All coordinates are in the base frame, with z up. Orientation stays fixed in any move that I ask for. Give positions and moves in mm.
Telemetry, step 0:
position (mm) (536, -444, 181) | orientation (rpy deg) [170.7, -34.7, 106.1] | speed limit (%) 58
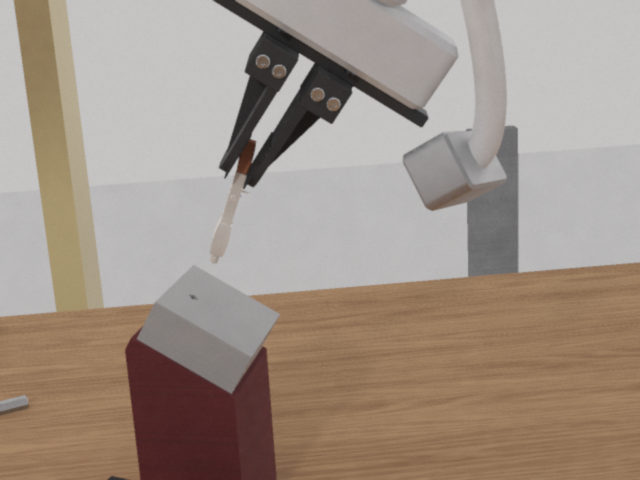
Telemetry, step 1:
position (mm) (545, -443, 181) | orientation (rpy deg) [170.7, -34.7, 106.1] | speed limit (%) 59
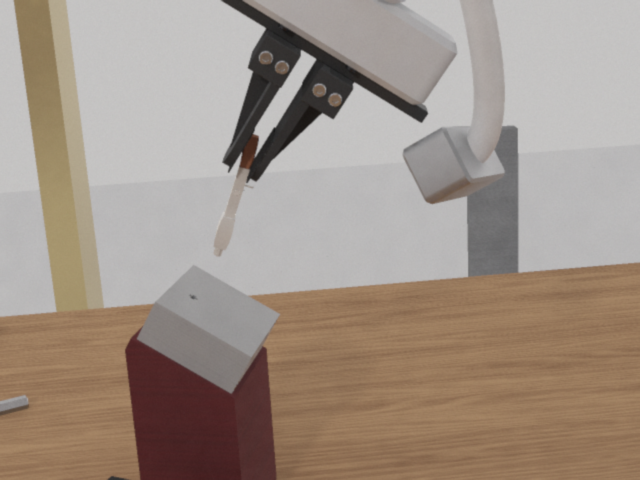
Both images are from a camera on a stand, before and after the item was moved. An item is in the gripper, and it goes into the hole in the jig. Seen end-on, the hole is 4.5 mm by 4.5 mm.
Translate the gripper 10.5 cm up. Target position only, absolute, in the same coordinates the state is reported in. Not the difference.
(545, -443, 286)
